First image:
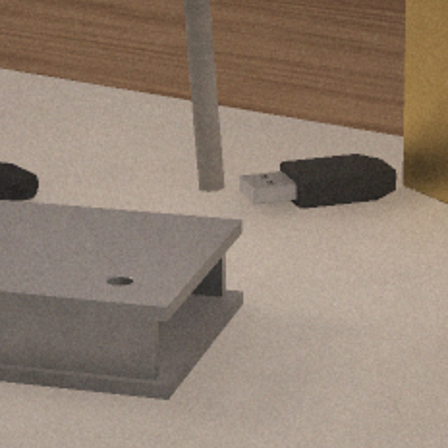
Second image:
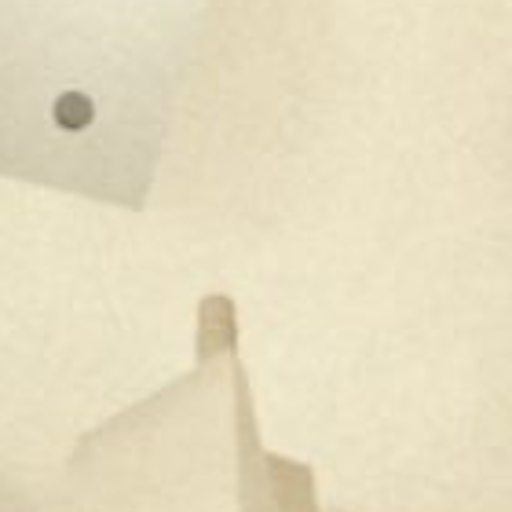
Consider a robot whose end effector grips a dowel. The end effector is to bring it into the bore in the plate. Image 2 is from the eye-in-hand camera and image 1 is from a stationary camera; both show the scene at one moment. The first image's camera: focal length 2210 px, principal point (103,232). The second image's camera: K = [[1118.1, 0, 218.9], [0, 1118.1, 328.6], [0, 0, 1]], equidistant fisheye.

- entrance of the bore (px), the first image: (120,280)
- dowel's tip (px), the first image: (212,188)
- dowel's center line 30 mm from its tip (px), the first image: (199,41)
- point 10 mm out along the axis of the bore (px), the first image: (119,236)
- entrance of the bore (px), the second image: (73,111)
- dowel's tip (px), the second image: (216,311)
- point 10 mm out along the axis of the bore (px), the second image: (69,129)
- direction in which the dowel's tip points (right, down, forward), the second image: [0.00, -0.40, 0.92]
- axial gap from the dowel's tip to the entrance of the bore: 27.1 mm
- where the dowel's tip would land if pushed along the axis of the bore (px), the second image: (204,237)
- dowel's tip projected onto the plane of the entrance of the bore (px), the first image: (213,314)

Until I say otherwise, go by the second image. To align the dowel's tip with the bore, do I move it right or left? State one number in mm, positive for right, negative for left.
-19.7

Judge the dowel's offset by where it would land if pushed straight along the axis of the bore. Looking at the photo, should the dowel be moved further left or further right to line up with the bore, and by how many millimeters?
Further left, 19.7 mm

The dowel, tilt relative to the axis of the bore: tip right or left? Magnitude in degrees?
right, 4°

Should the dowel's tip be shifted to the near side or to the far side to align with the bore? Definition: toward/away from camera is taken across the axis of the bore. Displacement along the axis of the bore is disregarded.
near side

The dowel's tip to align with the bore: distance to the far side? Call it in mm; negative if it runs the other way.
-20.4

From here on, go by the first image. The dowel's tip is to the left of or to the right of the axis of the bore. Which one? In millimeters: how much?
right, 19.3 mm

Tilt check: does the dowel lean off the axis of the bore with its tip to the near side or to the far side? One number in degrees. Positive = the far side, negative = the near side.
-3

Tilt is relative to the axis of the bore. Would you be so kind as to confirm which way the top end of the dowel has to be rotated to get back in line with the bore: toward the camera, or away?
Toward
